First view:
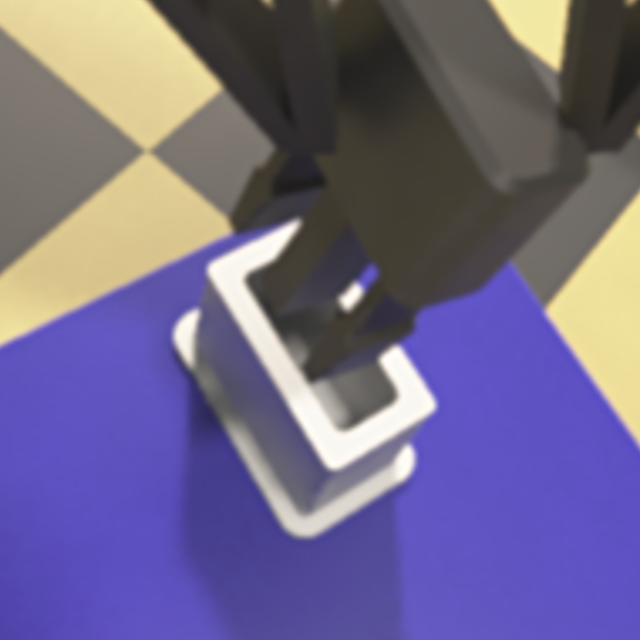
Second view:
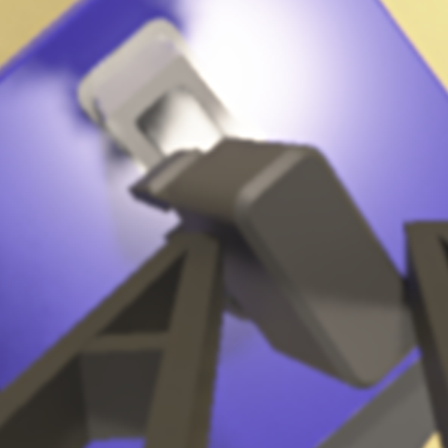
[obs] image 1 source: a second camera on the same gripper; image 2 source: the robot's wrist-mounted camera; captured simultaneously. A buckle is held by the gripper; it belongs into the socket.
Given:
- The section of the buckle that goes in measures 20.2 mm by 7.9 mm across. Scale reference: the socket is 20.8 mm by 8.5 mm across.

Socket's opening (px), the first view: [320, 336]
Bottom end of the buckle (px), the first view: [300, 290]
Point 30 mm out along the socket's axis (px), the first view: [378, 208]
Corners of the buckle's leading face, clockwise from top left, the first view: [225, 219], [293, 203], [377, 362], [308, 385]
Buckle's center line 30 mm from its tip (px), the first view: [446, 100]
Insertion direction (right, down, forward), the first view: [-0.25, 0.54, 0.80]
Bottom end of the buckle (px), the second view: [194, 228]
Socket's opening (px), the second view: [204, 158]
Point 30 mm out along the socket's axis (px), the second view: [254, 223]
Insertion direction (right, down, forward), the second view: [-0.25, -0.27, 0.93]
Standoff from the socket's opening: 18.5 mm
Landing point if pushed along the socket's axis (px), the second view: [170, 187]
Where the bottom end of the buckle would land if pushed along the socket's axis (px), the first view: [272, 362]
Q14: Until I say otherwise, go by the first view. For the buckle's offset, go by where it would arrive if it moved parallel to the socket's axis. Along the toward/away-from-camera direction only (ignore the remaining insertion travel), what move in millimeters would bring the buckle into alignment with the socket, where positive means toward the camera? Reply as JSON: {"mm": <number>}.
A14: {"mm": -4.8}
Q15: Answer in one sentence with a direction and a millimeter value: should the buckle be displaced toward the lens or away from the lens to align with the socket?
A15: It should be displaced 4.8 mm away from the lens.
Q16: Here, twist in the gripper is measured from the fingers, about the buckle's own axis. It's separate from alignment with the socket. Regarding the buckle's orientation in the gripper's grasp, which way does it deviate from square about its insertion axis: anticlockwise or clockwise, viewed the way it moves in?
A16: Anticlockwise
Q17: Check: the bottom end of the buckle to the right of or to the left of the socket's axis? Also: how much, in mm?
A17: Left, 3.7 mm
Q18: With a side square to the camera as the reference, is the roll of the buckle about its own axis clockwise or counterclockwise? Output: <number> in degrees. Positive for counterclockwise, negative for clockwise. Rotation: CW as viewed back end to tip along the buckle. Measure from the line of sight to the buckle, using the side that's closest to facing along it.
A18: -31
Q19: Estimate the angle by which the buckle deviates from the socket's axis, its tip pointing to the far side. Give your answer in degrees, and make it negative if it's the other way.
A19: -12
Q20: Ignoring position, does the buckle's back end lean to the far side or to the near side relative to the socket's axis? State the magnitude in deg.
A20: Far side, 12°
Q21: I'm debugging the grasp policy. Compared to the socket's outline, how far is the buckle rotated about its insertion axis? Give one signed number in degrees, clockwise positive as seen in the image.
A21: 6°
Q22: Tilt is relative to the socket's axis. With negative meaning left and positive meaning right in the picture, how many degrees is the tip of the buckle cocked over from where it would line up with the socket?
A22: -10°
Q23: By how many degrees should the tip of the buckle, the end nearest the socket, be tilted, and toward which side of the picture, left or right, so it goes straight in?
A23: 10° to the right
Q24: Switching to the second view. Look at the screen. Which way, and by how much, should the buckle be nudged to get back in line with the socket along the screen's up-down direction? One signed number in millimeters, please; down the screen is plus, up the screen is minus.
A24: -3.7 mm
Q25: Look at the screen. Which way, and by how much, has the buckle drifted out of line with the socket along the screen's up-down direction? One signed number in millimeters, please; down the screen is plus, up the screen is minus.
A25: +3.7 mm
